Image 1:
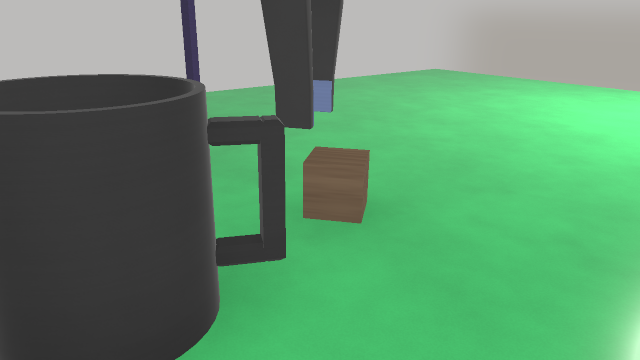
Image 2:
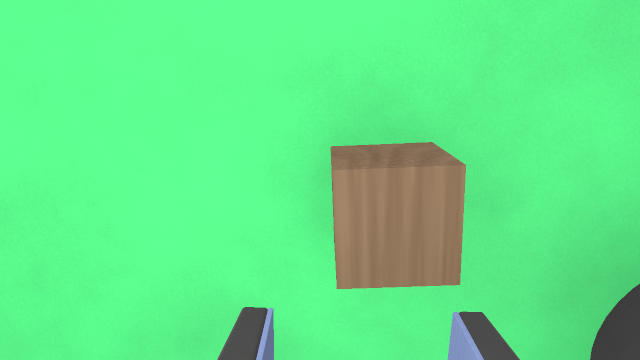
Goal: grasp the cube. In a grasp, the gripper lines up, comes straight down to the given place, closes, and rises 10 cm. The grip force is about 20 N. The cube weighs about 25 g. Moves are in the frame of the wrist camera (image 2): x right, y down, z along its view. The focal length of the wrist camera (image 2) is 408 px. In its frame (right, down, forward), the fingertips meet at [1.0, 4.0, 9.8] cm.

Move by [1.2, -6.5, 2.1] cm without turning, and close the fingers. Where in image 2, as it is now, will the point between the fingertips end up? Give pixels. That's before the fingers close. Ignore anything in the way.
[393, 96]

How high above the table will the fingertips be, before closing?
1.7 cm

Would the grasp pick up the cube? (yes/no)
no

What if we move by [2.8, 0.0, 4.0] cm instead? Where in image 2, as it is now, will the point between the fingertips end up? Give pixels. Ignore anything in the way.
[432, 298]

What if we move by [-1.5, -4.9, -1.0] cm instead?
[295, 137]

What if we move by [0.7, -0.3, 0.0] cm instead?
[390, 335]

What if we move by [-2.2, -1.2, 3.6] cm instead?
[282, 265]
